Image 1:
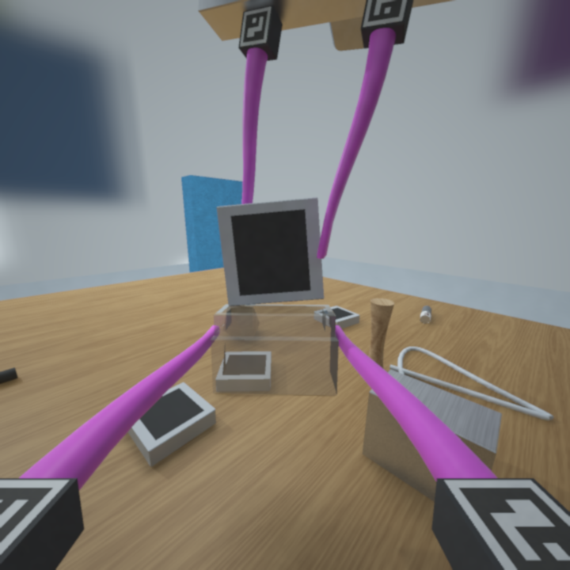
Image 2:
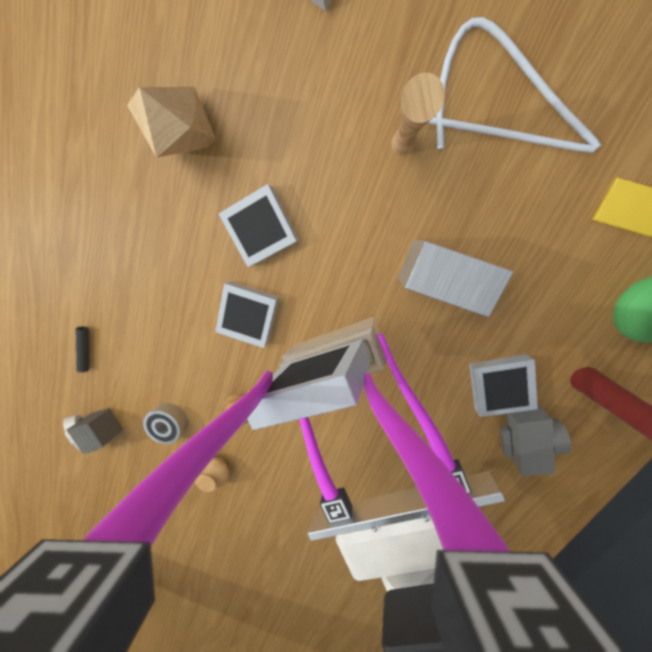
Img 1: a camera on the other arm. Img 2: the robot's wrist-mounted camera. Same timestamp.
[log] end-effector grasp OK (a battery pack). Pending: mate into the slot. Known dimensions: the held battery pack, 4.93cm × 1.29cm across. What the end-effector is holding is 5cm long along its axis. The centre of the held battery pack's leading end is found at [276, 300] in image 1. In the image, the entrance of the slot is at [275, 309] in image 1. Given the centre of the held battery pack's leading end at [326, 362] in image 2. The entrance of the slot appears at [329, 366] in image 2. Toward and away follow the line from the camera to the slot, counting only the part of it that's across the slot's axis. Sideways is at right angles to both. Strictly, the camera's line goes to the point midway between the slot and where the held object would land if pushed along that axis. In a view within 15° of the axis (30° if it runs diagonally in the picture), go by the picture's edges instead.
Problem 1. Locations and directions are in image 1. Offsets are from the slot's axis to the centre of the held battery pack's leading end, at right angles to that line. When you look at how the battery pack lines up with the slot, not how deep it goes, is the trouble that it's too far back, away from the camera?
Yes

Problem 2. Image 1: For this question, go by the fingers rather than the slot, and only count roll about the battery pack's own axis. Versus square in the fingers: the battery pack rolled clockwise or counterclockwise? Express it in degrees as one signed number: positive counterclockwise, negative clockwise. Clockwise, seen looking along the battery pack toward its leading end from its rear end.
23.2

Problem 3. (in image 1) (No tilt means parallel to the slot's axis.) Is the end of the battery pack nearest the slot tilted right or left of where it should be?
right

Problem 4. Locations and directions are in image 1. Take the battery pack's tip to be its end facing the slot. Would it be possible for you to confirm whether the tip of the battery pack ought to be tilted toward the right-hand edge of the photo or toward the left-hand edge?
It ought to be tilted toward the left-hand edge.

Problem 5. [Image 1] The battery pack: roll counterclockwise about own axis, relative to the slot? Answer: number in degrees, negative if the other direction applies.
-0.3

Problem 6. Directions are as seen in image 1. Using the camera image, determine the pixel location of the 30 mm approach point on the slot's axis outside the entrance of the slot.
[275, 251]

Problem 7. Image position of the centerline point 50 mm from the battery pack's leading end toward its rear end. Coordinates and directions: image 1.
[268, 203]

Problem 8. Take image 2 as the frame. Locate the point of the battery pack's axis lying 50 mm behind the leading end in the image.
[295, 405]

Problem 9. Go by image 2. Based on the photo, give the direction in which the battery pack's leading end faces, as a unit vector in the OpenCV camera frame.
[0.25, -0.24, 0.94]

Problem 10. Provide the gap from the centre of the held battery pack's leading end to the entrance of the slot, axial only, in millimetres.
3.9 mm

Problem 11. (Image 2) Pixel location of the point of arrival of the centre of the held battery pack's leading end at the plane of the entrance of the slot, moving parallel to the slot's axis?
[327, 359]

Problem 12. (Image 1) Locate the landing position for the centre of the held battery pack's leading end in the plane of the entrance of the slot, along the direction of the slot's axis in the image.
[276, 307]

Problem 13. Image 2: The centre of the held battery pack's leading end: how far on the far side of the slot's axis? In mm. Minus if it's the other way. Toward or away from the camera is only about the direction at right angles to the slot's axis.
-3.2
